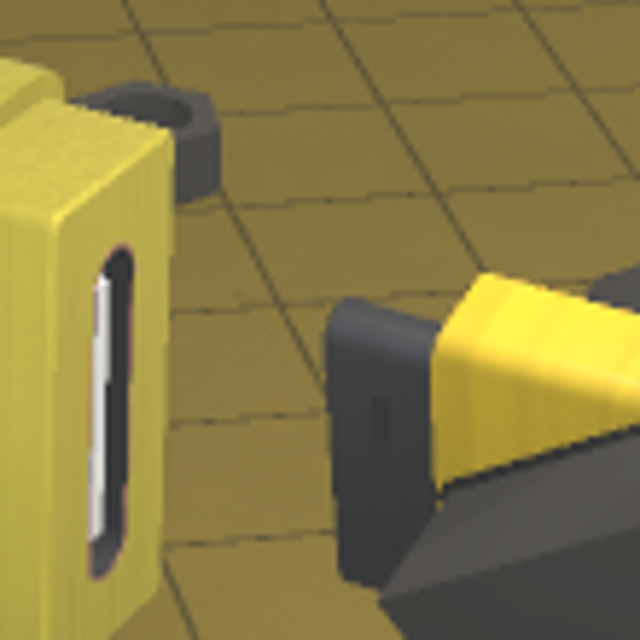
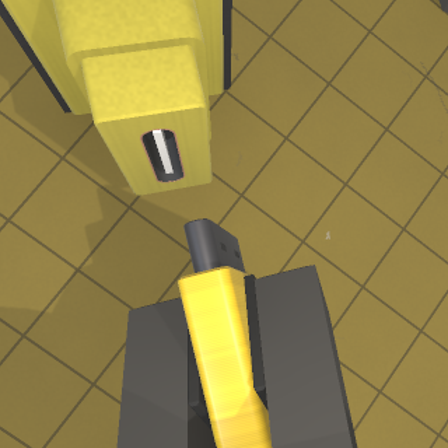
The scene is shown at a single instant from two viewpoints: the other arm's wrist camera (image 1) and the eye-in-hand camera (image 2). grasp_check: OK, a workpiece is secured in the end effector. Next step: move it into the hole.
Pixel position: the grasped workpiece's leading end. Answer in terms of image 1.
(344, 440)
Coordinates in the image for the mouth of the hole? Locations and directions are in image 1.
(110, 414)
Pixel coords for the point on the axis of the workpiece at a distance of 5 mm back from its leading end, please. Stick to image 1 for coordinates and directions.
(408, 459)
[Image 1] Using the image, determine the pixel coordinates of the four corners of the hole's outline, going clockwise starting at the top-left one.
(95, 266), (133, 236), (124, 555), (87, 588)
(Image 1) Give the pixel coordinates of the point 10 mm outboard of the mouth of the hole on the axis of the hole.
(235, 449)
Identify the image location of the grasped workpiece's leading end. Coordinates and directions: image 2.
(213, 232)
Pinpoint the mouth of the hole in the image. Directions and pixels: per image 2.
(165, 158)
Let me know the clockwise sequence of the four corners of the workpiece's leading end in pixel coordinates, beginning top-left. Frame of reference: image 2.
(179, 223), (207, 216), (239, 238), (217, 243)
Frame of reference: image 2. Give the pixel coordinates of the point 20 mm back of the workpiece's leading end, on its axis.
(236, 332)
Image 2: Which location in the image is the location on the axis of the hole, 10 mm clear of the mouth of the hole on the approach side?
(176, 208)
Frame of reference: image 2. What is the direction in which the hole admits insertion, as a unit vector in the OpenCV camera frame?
[-0.23, -0.97, 0.04]
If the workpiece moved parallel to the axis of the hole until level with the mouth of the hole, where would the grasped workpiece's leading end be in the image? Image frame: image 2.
(195, 154)
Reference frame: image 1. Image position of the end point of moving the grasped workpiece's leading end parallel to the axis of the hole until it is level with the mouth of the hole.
(149, 386)
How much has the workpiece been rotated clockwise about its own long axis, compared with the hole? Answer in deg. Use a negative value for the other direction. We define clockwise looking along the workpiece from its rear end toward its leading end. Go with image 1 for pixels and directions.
-14
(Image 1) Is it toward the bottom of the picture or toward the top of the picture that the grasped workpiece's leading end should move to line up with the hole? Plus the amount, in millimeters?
down, 2.7 mm
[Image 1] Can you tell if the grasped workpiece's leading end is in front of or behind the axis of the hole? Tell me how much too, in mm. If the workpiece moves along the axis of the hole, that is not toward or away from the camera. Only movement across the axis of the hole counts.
behind, 5.2 mm
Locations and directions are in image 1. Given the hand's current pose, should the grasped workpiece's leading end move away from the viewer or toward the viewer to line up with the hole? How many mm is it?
toward, 5.2 mm
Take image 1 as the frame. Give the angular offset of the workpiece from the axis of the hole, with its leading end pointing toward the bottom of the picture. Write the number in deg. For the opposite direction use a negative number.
-1
